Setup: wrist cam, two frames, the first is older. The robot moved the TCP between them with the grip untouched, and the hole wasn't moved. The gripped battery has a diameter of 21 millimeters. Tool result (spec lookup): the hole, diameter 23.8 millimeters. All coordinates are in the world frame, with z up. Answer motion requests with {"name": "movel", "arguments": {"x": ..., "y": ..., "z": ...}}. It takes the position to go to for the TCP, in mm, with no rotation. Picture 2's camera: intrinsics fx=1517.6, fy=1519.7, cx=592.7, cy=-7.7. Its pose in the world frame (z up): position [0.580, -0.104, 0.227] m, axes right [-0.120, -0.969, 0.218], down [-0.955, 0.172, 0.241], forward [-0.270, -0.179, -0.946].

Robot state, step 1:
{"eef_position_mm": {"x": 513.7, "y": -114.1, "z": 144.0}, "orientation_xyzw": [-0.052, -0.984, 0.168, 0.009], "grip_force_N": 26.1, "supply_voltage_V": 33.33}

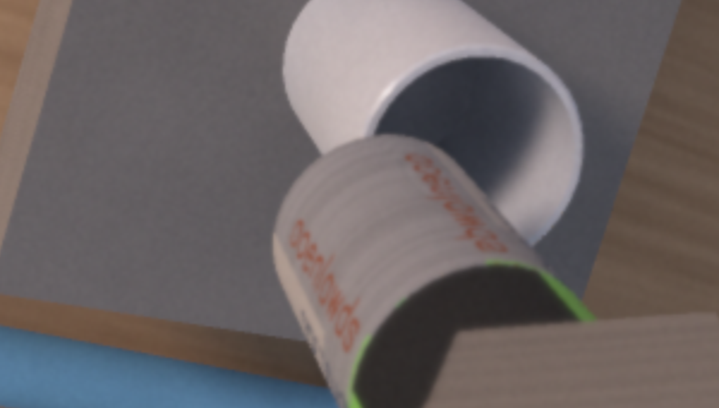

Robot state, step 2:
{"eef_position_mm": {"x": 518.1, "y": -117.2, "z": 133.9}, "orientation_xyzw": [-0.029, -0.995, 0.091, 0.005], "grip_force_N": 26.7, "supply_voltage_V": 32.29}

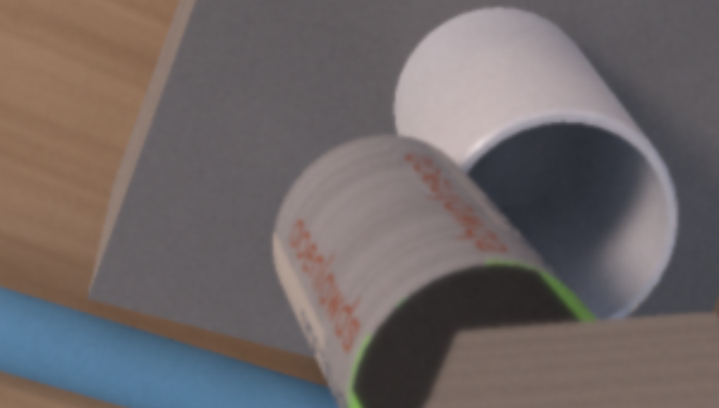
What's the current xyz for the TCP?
{"x": 518.1, "y": -117.2, "z": 133.9}
